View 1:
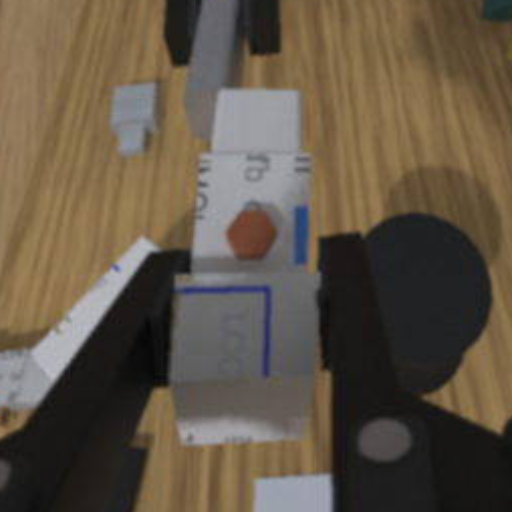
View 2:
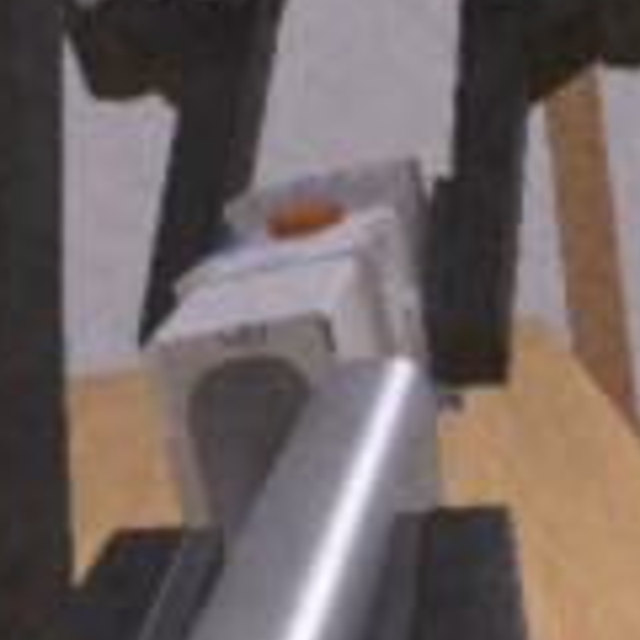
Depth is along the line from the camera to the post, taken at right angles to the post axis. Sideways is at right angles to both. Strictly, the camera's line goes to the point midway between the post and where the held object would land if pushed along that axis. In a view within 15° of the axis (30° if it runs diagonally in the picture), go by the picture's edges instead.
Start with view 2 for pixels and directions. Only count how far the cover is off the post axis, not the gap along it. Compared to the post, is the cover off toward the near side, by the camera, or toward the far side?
Toward the far side, 5.7 mm.
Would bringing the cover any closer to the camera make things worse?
No
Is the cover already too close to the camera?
No
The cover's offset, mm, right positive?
-8.3 mm
